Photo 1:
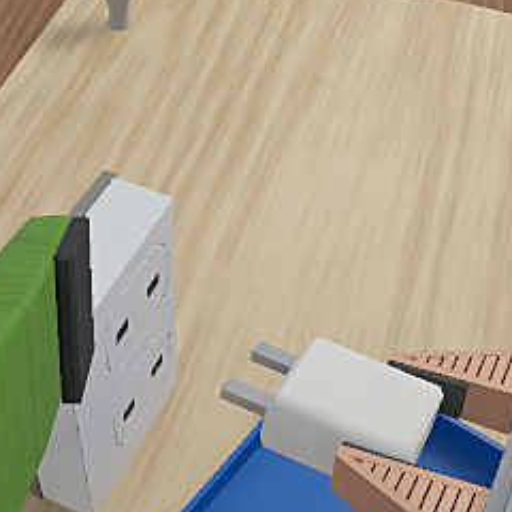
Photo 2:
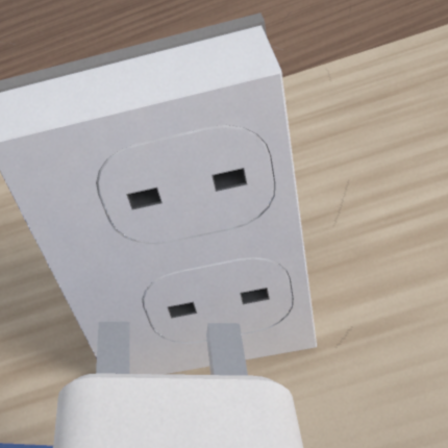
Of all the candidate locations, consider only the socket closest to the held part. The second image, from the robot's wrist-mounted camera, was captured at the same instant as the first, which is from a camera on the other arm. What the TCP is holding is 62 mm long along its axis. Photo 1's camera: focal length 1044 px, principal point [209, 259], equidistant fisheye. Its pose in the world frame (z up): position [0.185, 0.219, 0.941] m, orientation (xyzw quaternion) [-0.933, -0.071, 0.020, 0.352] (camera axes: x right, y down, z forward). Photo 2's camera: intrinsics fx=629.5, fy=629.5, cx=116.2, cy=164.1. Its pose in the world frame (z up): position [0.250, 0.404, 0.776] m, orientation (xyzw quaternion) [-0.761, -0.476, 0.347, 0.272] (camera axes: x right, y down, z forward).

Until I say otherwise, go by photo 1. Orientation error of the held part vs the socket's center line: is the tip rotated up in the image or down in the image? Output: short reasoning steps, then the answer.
Tip at [239, 368]
50 mm back along its center line: [384, 429]
If it were straight, that would be at [386, 424]
The difference has a component of 5.5 px down in the image
At about 3.24 px/mm, that's 5.5 / 3.24 = 1.7 mm
Its back end leans asin(1.7 / 50) = 2° that way, so its tip points up in the image
Final answer: Up
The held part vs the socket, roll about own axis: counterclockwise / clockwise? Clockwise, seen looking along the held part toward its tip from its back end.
Clockwise
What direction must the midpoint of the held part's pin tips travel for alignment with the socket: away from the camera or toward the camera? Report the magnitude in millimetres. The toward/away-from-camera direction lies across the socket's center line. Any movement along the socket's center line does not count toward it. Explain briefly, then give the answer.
Photo 1: tip at [239, 368], socket at [137, 308]
Photo 2: tip at [168, 326], socket at [186, 189]
Let g be the gap along the axis, d the offset away from photo 1's camera, and s the offset downward in photo 1
s ≈ 6.1 mm
In photo 1 it looks 37.0 mm out along the axis: 0.95 g + 0.32 d = 37.0
In photo 2 it looks -8.3 mm across the axis (right is positive): 0.62 d - 0.78 s = -8.3
Solving: g = 40.9 mm, d = -5.7 mm
Final answer: Away, 5.7 mm
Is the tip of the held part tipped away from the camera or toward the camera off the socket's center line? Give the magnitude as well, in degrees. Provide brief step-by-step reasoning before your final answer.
If it were straight, the held part would be seen about 78° from end-on
It's seen about 76° from end-on
Its back end leans 78 - 76 = 2° toward the camera, so its tip points away from the camera
Final answer: Away, 2°
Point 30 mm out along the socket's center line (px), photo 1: [219, 339]
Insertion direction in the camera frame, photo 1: [-0.90, -0.33, 0.28]
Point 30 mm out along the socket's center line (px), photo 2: [202, 280]
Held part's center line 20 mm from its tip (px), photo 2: [173, 420]
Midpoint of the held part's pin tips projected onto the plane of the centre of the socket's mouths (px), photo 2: [154, 193]
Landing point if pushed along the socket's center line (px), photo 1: [126, 323]
